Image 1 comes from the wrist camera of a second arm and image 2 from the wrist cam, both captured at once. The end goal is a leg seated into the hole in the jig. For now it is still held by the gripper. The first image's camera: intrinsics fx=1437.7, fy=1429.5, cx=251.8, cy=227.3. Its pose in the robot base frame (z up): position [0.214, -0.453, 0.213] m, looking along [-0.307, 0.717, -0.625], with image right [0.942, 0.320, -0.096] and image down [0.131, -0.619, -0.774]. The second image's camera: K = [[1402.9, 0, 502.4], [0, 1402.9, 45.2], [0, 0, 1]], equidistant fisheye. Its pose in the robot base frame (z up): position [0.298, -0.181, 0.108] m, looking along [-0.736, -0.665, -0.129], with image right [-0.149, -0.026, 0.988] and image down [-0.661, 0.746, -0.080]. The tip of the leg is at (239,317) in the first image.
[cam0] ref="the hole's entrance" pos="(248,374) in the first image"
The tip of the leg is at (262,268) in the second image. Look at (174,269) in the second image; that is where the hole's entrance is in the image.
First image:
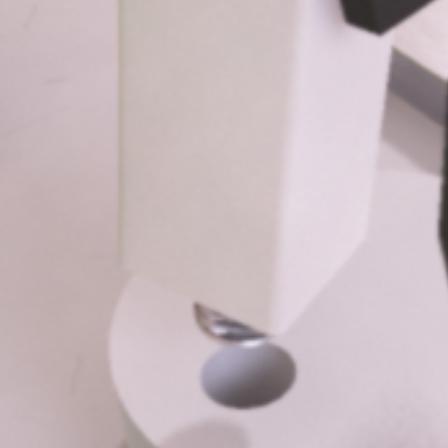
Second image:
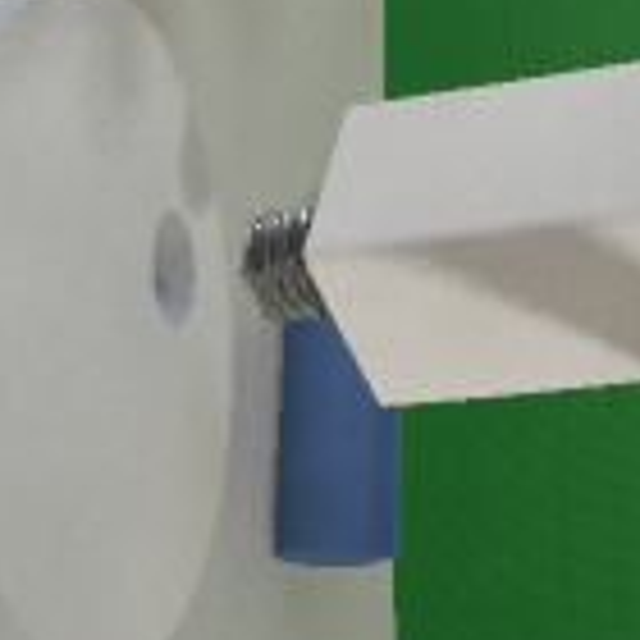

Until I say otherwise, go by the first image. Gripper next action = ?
Swing the leg's back end 9° left and 2° away from the camera, pivoting on its leading end. Then push it straight in.
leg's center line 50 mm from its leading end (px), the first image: (255,77)
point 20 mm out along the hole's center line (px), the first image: (236,290)
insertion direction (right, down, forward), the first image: [0.10, 0.77, 0.63]
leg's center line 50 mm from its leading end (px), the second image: (606,225)
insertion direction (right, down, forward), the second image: [-0.99, 0.08, 0.13]
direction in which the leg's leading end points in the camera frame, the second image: [-0.95, 0.16, 0.26]
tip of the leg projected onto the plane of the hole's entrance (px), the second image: (175,271)
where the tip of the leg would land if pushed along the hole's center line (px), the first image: (246,373)
